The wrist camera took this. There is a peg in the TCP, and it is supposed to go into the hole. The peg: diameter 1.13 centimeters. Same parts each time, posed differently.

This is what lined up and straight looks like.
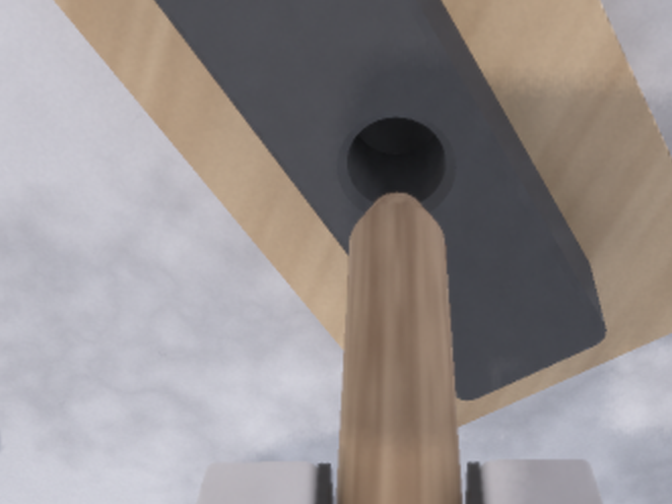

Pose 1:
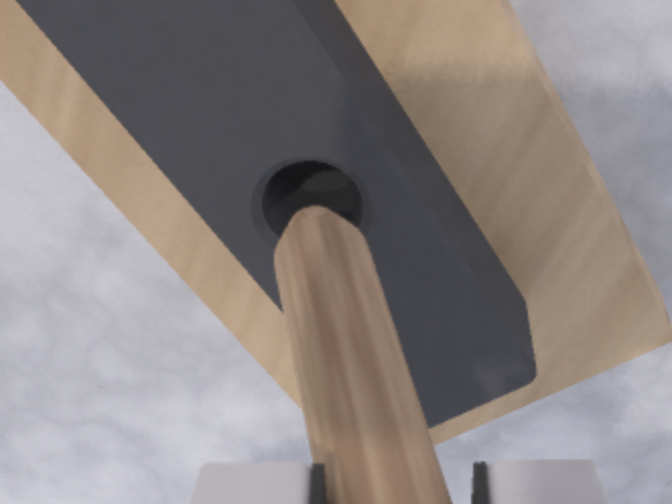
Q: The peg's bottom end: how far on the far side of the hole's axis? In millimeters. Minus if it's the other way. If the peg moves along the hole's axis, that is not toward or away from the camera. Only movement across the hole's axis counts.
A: -2
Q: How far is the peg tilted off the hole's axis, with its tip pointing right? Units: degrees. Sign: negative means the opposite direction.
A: -10
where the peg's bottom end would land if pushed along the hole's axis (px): (316, 202)

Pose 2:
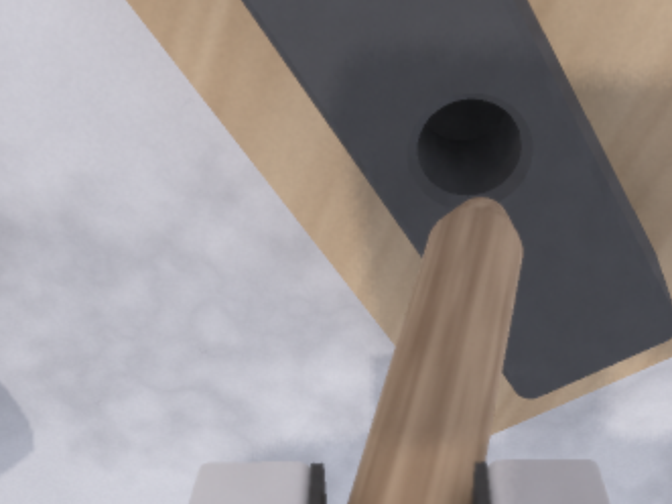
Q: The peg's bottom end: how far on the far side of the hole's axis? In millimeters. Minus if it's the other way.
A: 5
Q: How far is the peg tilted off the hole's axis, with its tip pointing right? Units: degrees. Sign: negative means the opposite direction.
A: 11
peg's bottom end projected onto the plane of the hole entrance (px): (478, 190)

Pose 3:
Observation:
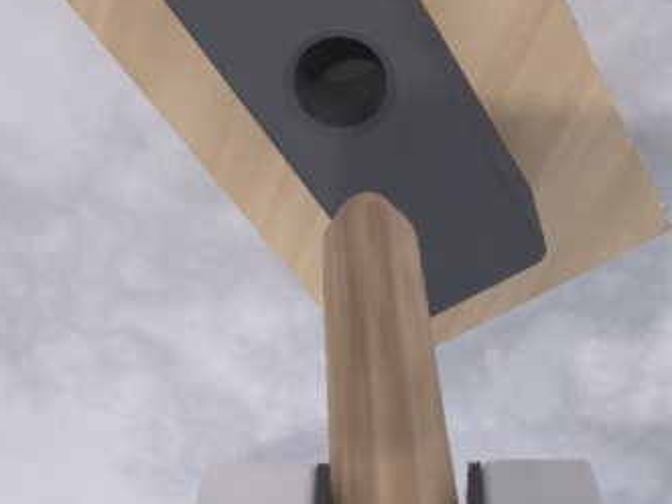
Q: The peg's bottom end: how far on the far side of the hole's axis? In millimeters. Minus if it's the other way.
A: 4
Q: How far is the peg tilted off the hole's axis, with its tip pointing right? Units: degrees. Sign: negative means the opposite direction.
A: -2
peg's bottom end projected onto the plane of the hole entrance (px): (363, 115)

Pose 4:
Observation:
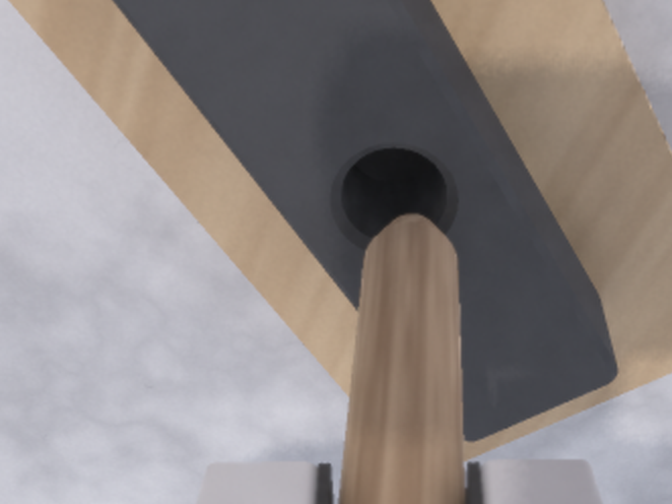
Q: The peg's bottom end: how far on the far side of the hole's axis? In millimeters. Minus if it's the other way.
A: 5
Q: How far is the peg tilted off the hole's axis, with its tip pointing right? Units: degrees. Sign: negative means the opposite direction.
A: 2
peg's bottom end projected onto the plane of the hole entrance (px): (411, 236)
